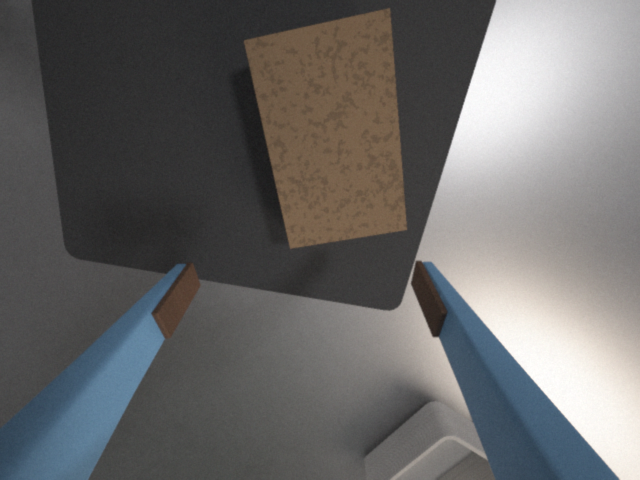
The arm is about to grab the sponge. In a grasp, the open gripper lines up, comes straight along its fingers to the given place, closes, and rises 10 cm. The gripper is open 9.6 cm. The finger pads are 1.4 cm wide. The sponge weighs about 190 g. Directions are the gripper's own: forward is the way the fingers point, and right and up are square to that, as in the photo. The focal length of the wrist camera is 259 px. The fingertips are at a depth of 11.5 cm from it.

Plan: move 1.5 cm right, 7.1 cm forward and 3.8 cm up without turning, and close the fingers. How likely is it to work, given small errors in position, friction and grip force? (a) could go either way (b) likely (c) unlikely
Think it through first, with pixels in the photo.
Open fingertips: (252, 147) and (414, 144)
Their height above the table: 1.5 cm
Way in: clear.
The fingers overlap it by 1.7 cm from their tips.
Width at the pads: 7.3 cm
Once gripped, the pads press on it about 10° from head-on.
Weight: about 190 g
Center of mass: (332, 145)
The pads can hold that.
Answer: b

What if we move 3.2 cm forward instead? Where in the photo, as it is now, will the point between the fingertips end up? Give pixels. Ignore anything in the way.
(307, 235)

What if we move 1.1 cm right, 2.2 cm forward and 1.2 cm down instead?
(329, 263)

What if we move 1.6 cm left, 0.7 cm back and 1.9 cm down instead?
(270, 314)

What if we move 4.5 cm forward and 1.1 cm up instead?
(308, 206)

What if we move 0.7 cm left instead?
(288, 273)

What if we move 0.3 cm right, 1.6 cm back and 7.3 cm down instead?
(315, 394)
